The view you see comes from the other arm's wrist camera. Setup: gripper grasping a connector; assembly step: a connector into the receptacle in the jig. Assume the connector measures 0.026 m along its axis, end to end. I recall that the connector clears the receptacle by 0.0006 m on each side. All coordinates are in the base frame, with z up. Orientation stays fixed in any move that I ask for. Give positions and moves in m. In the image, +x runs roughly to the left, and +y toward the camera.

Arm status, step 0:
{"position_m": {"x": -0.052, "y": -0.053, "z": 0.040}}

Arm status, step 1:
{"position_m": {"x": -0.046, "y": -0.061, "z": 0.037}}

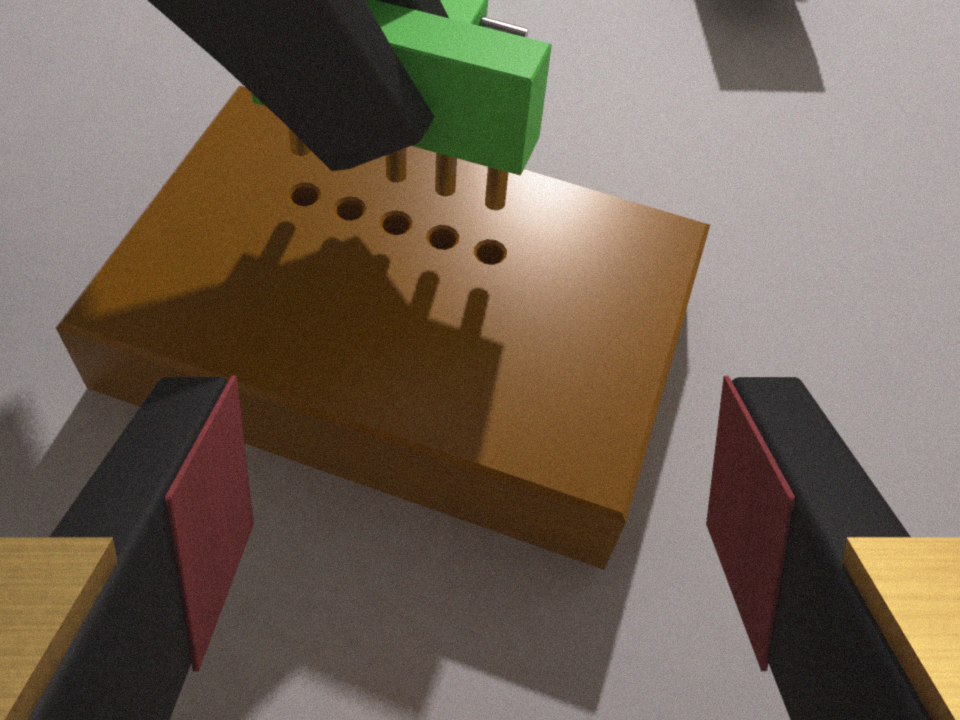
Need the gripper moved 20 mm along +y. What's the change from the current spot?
{"x": 0.000, "y": 0.020, "z": 0.000}
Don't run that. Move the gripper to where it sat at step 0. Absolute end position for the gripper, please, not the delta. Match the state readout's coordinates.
{"x": -0.052, "y": -0.053, "z": 0.040}
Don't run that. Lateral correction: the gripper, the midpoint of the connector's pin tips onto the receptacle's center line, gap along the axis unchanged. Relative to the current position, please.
{"x": 0.000, "y": 0.002, "z": 0.000}
